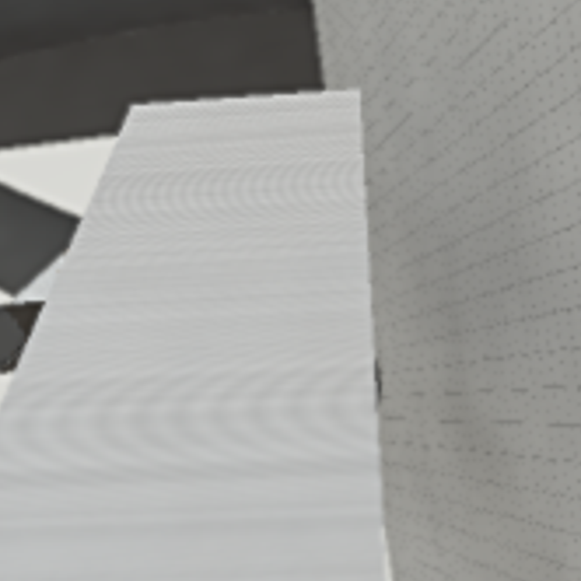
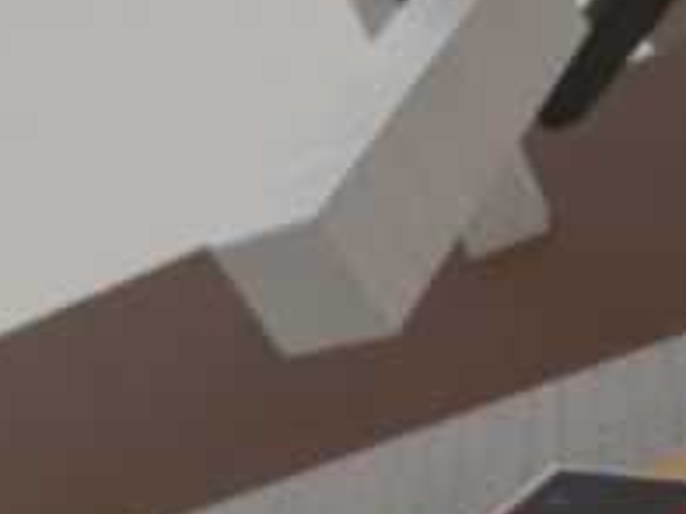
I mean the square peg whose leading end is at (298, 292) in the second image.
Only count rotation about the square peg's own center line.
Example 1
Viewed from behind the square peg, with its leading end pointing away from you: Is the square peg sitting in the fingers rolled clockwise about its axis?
No
